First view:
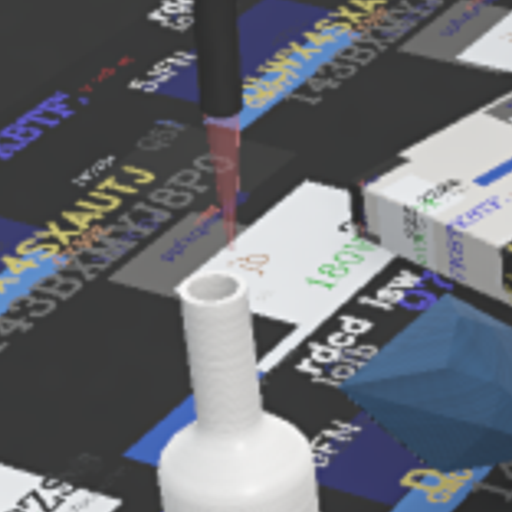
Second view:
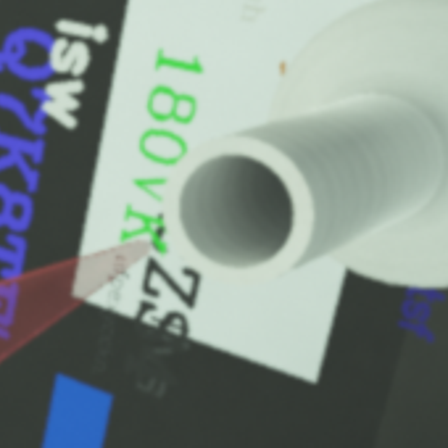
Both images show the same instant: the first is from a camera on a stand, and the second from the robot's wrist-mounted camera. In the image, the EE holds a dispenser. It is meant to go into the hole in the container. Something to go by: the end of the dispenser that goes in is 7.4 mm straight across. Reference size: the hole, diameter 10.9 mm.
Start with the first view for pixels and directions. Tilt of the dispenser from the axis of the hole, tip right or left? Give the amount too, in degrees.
left, 3 degrees
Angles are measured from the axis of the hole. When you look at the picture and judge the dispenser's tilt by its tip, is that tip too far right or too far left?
The tip is too far left.
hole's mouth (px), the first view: (213, 287)
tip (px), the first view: (231, 249)
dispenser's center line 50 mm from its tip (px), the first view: (216, 32)
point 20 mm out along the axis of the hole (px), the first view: (202, 207)
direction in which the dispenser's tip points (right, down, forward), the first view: [-0.06, 0.85, 0.53]
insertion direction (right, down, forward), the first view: [-0.03, 0.81, 0.58]
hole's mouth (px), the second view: (234, 211)
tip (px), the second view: (143, 246)
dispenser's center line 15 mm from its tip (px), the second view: (53, 291)
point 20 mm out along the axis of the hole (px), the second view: (127, 252)
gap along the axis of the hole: 9.0 mm
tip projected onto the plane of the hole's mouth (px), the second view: (189, 229)
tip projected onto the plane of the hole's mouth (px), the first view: (235, 285)
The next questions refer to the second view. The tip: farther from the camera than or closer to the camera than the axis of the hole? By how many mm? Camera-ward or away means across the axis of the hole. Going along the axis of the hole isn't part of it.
farther, 4.8 mm
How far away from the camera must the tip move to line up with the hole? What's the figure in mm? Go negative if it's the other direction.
-4.8
